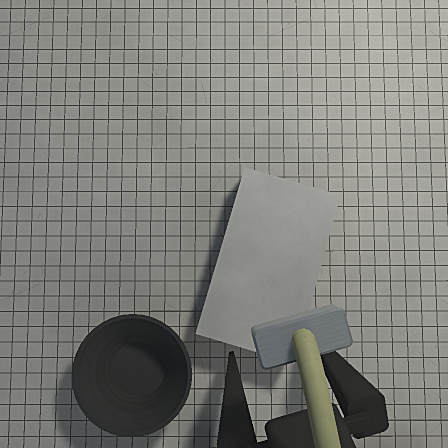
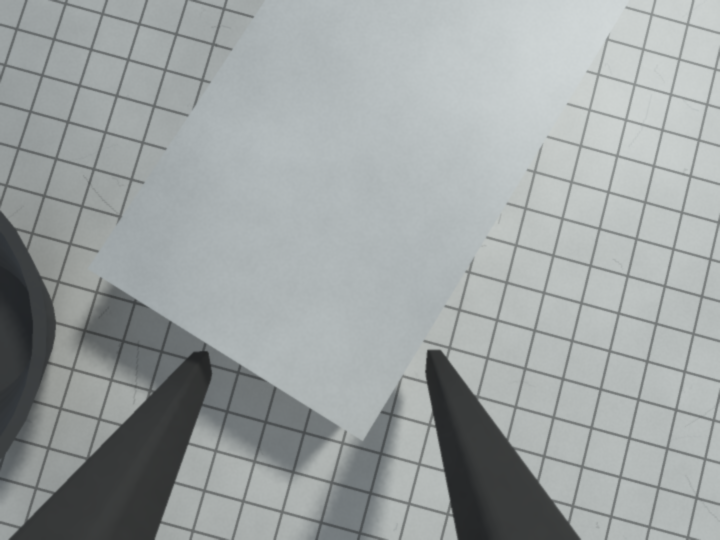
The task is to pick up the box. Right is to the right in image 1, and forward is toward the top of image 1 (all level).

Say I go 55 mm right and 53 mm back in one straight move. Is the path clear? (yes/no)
yes
